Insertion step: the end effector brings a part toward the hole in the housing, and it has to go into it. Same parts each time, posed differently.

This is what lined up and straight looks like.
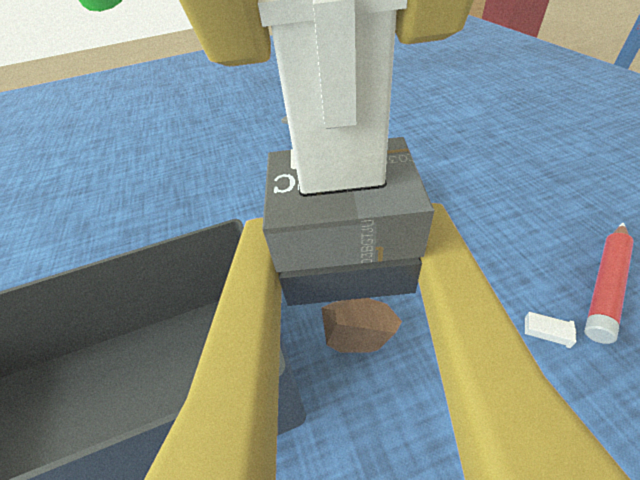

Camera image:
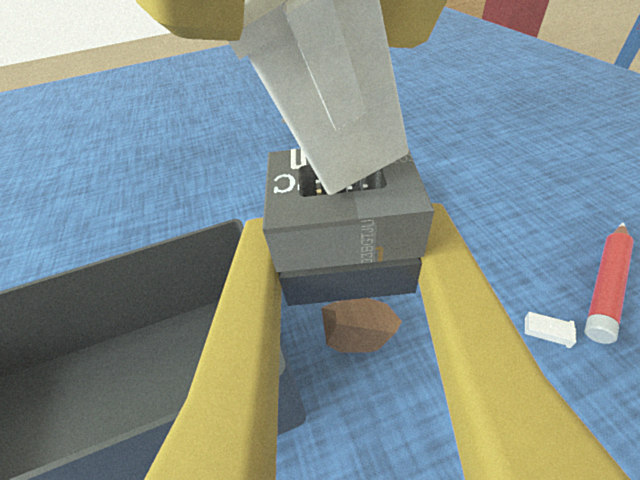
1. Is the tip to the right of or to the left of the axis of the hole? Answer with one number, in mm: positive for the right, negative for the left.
3.0
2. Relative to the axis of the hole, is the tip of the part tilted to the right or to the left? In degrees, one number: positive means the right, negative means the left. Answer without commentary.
15
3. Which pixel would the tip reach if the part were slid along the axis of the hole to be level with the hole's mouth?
(359, 178)
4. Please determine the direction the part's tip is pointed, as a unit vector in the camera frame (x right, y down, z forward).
[0.35, 0.46, 0.82]
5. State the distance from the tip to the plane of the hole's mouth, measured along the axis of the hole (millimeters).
3.5 mm

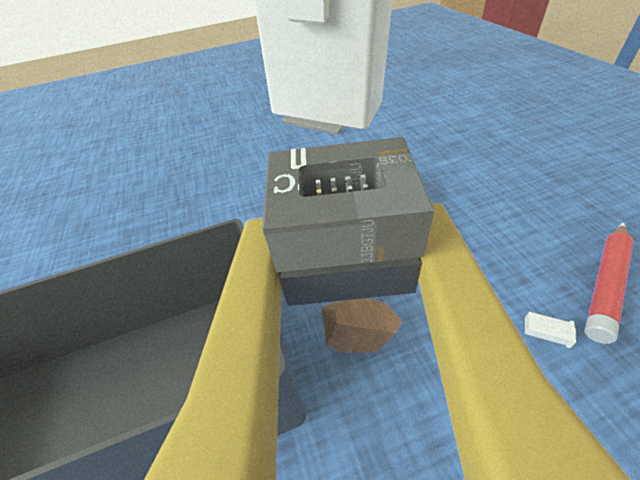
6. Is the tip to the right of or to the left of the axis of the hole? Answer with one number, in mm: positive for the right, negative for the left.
-1.3
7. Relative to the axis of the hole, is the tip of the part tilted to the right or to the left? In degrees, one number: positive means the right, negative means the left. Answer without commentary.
-3
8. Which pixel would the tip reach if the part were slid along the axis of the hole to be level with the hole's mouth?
(333, 180)
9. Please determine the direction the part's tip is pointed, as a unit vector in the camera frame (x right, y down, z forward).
[0.04, 0.64, 0.76]
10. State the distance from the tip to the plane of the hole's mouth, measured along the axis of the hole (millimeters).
12.0 mm

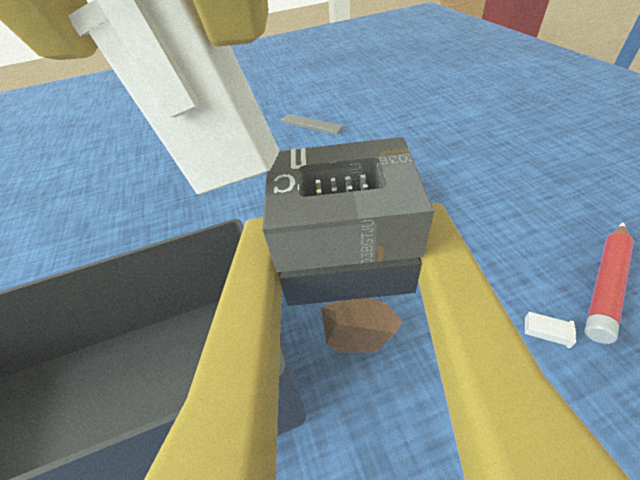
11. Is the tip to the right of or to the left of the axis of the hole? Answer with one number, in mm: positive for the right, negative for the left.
-15.6
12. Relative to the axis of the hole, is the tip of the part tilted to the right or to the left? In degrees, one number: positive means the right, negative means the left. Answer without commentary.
13
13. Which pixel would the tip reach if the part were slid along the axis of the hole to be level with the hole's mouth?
(243, 185)
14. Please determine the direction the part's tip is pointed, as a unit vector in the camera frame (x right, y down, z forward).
[0.36, 0.76, 0.54]
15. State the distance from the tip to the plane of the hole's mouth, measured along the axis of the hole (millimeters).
2.5 mm

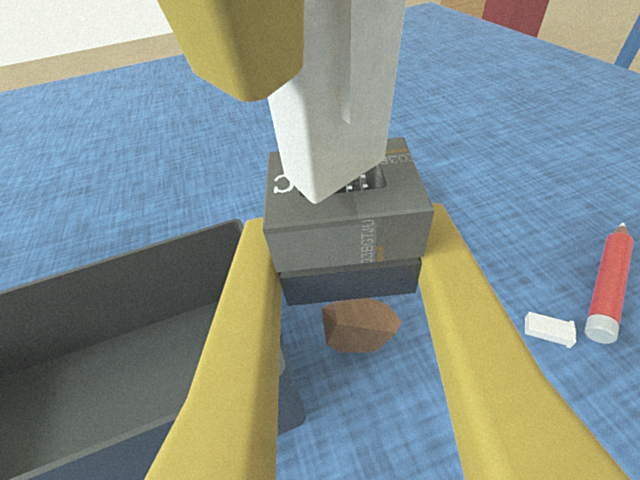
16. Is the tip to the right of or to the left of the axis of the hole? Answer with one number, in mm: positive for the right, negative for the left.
-0.8
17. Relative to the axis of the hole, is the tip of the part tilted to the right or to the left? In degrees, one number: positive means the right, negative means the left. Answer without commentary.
-2
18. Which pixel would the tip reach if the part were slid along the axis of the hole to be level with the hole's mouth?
(336, 191)
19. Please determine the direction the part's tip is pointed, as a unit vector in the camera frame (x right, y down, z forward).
[0.06, 0.53, 0.84]
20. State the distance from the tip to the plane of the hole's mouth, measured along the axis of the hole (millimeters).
4.6 mm

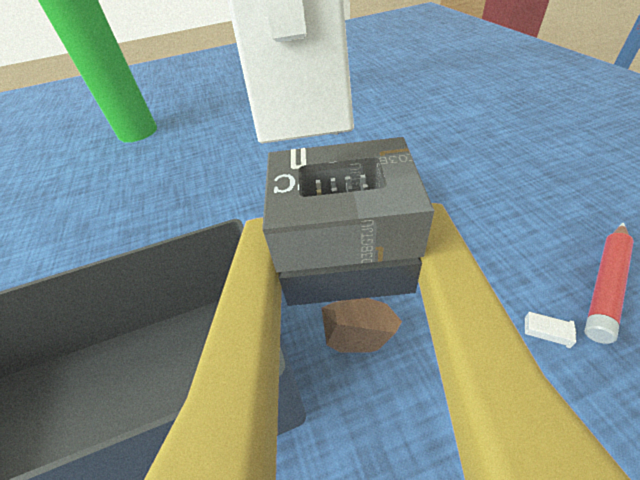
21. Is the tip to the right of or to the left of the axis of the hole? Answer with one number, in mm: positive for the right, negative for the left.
-4.4
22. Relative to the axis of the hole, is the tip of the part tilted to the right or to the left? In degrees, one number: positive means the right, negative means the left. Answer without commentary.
2
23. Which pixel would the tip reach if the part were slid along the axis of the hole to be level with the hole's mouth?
(313, 178)
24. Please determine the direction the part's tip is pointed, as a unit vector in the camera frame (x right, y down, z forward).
[0.13, 0.87, 0.47]
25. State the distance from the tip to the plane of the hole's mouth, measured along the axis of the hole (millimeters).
8.2 mm

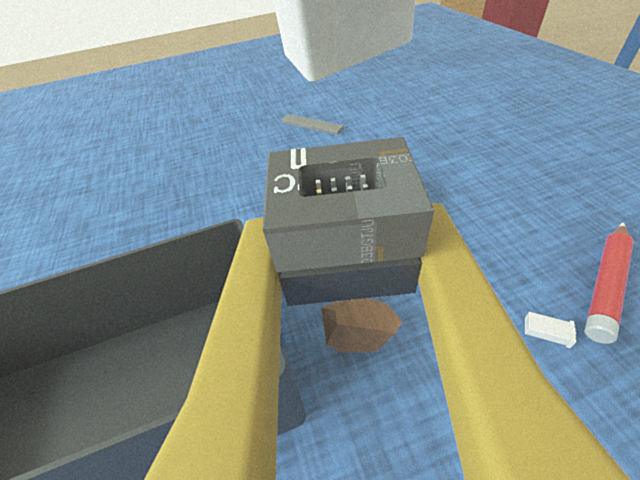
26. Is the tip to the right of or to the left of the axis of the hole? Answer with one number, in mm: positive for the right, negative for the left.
1.6
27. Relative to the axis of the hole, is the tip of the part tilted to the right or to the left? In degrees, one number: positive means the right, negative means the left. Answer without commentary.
2
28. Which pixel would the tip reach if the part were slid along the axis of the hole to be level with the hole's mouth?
(351, 179)
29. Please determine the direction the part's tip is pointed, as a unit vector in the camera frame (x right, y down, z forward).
[0.13, 0.52, 0.84]
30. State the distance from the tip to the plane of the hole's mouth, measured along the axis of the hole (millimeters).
19.0 mm

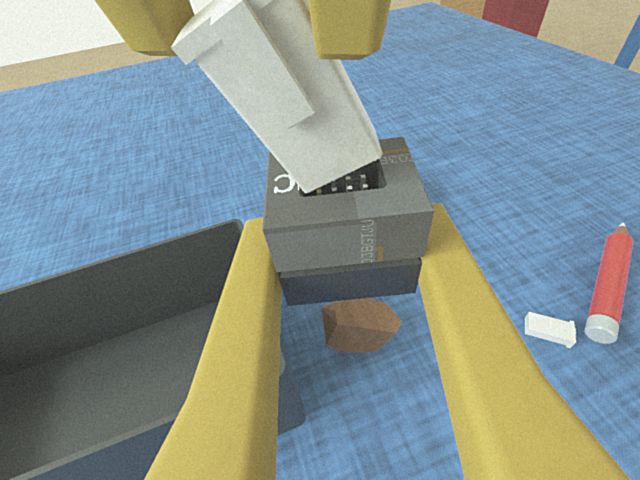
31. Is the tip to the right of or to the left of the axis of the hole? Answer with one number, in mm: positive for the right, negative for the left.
0.0
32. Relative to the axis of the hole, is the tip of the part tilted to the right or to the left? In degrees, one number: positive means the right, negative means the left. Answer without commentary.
24
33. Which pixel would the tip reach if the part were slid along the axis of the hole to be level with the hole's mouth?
(341, 176)
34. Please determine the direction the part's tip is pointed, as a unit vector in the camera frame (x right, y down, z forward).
[0.50, 0.54, 0.68]
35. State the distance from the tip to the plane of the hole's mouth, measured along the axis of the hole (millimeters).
2.8 mm
